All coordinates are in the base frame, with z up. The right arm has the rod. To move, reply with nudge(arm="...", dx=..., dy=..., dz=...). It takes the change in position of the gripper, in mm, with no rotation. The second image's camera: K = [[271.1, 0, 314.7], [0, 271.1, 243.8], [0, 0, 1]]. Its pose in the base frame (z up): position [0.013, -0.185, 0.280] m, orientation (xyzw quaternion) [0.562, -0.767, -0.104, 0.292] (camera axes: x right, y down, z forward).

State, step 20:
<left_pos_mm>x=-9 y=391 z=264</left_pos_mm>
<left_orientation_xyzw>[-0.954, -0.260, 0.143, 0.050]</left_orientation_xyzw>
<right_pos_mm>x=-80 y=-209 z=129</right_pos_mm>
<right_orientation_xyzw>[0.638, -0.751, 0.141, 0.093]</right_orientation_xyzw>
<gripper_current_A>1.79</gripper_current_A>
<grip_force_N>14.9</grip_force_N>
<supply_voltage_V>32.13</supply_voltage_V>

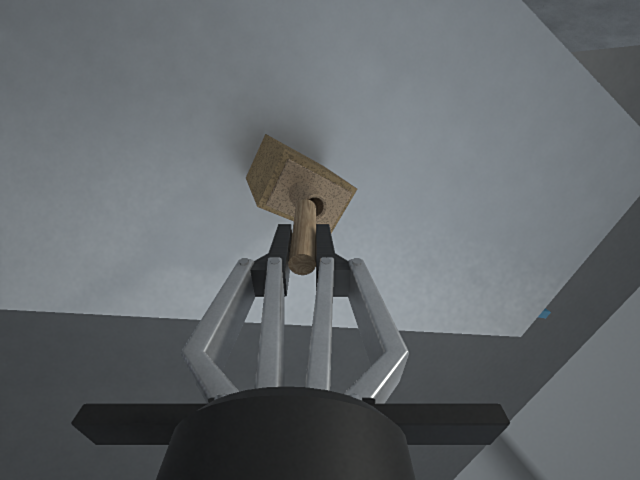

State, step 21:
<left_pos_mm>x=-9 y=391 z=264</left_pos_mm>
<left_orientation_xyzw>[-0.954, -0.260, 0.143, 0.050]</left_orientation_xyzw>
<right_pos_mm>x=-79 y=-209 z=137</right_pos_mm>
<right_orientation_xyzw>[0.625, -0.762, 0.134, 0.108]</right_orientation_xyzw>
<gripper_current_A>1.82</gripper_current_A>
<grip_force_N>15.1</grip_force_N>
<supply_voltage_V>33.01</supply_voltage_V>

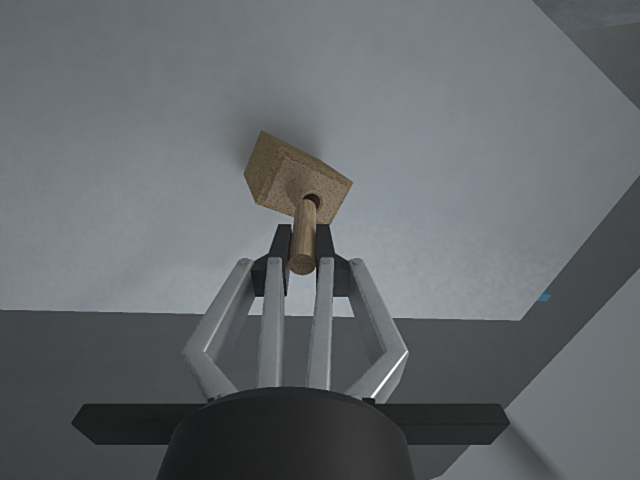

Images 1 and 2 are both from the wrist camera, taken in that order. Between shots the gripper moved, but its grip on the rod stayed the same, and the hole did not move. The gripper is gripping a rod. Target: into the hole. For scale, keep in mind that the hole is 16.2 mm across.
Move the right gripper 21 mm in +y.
nudge(arm="right", dx=0, dy=21, dz=0)
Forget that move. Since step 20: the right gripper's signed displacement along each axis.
x=1 y=0 z=8
